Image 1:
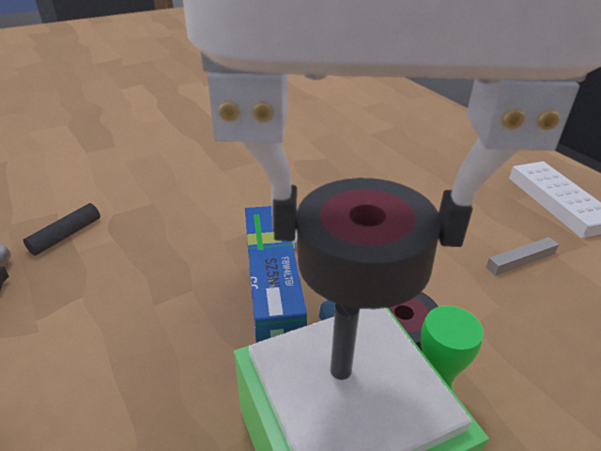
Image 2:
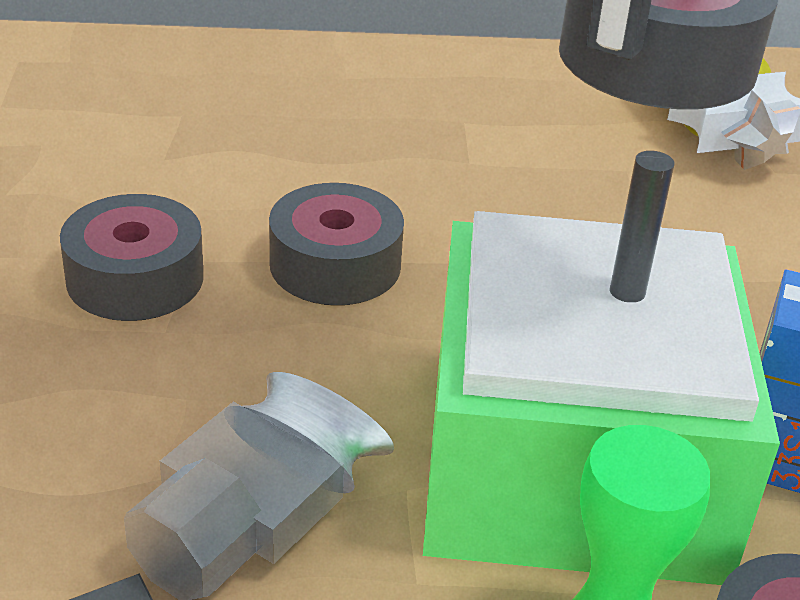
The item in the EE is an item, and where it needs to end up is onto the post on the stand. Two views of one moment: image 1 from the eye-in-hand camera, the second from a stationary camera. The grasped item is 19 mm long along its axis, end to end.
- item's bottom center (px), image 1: (363, 261)
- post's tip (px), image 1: (347, 307)
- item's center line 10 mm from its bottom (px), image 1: (365, 237)
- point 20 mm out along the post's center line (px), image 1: (351, 266)
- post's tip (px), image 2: (655, 160)
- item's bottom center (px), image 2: (656, 64)
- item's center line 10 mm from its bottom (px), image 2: (665, 21)
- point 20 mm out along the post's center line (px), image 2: (670, 84)
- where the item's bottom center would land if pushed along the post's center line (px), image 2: (636, 162)
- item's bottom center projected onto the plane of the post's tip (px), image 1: (357, 314)
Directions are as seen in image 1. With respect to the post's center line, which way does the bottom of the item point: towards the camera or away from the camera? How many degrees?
0°
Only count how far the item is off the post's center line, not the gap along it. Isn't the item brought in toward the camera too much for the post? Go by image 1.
Yes
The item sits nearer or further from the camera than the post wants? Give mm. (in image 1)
Nearer, 2.7 mm.
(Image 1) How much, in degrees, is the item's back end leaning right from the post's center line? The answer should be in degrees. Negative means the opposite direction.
-2
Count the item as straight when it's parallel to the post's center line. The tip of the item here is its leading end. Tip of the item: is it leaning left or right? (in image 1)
Right.
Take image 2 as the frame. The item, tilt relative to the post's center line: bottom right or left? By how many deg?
1° left
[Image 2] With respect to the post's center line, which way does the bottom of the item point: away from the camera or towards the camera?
towards
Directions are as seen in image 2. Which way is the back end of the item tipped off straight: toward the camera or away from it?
The back end is tipped away from the camera.
